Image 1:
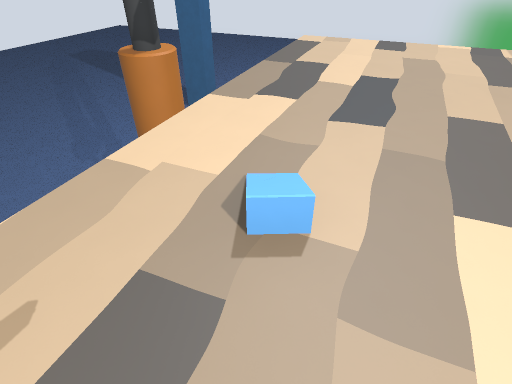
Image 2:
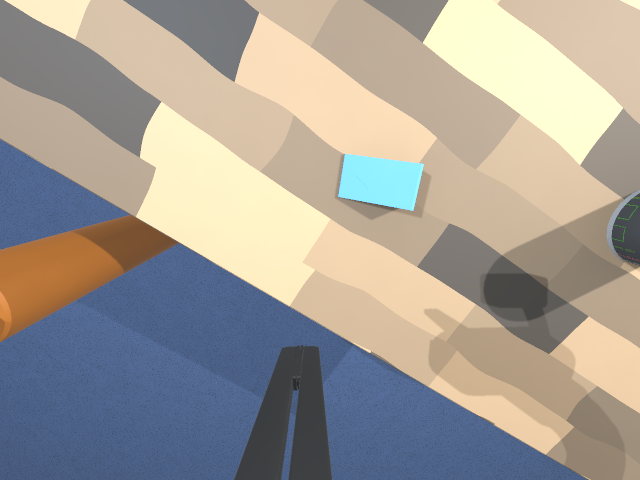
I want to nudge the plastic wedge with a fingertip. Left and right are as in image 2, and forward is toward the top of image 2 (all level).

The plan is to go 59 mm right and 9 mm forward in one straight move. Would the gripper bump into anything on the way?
No
